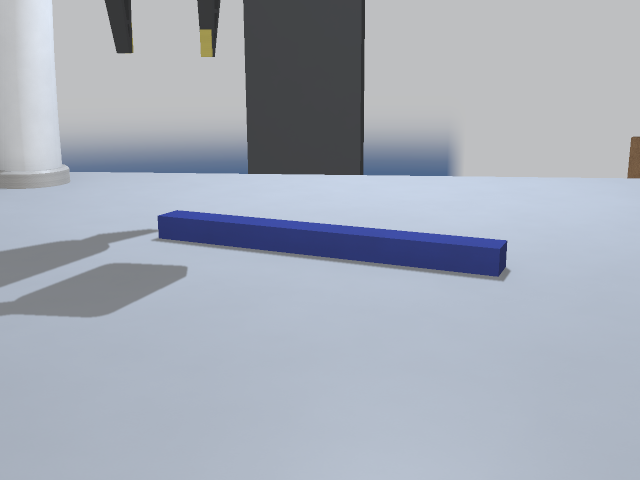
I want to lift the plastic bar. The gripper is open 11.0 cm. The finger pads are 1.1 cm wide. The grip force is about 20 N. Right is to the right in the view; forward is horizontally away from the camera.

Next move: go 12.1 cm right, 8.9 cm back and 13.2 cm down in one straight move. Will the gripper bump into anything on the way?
No.
